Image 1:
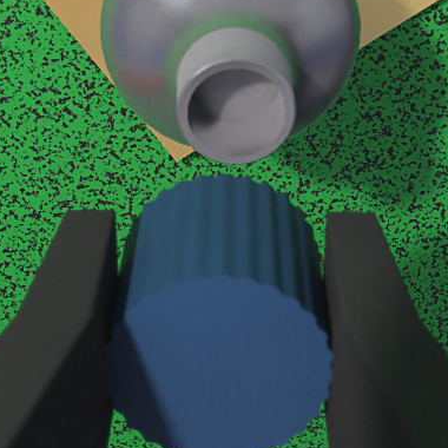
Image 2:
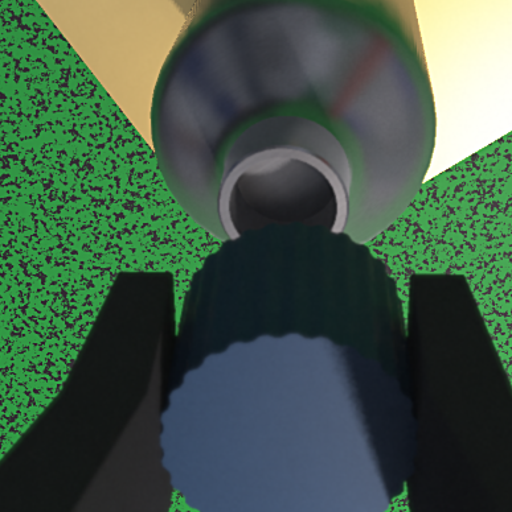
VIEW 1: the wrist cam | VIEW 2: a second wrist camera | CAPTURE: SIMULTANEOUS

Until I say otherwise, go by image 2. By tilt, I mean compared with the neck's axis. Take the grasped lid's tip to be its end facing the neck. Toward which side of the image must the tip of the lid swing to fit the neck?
Right

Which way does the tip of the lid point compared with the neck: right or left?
Left

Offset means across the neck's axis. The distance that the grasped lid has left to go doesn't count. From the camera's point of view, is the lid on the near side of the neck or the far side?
The near side.

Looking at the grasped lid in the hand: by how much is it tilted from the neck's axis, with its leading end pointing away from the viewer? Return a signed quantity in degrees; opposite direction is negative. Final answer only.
-2

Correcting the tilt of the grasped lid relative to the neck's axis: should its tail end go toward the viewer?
yes
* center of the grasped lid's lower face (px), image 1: (221, 260)
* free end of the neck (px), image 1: (236, 113)
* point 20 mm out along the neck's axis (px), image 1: (240, 174)
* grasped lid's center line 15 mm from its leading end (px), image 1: (219, 328)
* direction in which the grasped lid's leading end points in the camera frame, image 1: [-0.01, -0.43, 0.90]
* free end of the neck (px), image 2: (283, 207)
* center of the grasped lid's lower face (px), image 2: (292, 319)
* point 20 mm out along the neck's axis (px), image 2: (275, 269)
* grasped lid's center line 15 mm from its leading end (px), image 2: (290, 395)
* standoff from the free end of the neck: 38 mm
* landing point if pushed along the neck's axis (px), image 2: (304, 191)
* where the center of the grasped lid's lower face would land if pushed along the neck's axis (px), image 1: (217, 128)

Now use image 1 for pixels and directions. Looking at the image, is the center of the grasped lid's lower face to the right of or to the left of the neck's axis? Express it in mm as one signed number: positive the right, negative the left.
-3

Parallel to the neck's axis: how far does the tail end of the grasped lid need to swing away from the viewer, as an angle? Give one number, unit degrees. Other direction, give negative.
+2
